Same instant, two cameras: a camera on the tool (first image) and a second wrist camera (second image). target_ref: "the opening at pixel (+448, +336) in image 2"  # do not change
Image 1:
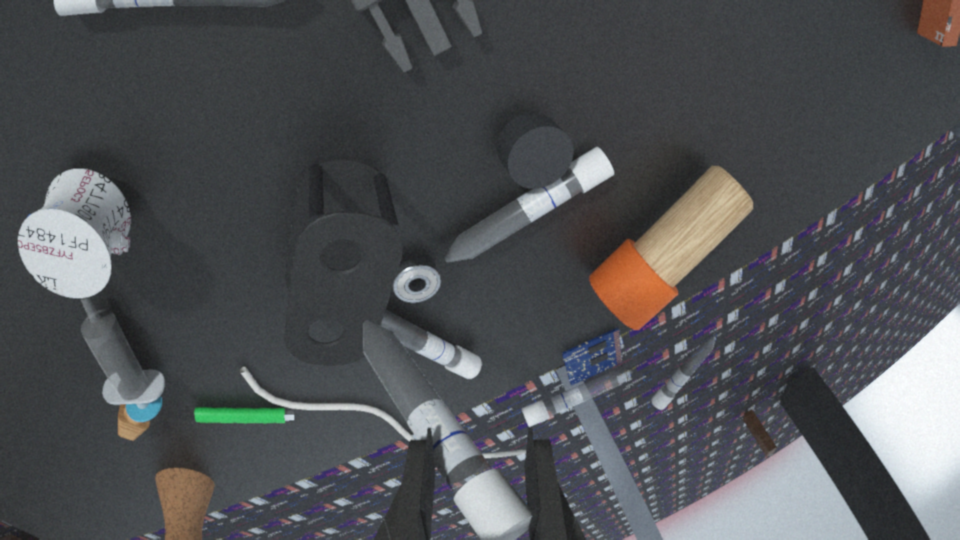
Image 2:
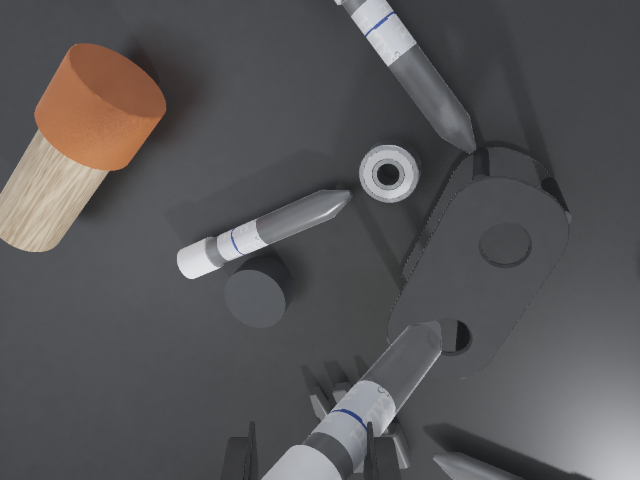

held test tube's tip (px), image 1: (366,323)
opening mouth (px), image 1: (341,256)
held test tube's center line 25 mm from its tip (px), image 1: (402,378)
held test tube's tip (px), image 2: (435,325)
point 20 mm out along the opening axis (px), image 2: (445,373)
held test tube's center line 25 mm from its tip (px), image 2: (399,370)
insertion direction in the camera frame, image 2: [0.28, -0.38, 0.88]
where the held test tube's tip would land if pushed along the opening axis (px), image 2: (440,296)
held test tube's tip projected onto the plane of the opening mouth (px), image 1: (361,286)
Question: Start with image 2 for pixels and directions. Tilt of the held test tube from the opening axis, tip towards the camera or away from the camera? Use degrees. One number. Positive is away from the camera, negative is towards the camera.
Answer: 0
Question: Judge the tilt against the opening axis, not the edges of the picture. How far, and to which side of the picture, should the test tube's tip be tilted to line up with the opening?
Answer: 17° to the left
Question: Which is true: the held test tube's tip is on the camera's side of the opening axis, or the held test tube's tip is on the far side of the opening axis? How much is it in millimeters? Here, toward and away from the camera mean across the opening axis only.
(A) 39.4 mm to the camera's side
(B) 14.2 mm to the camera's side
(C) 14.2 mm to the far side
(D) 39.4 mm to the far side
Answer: B
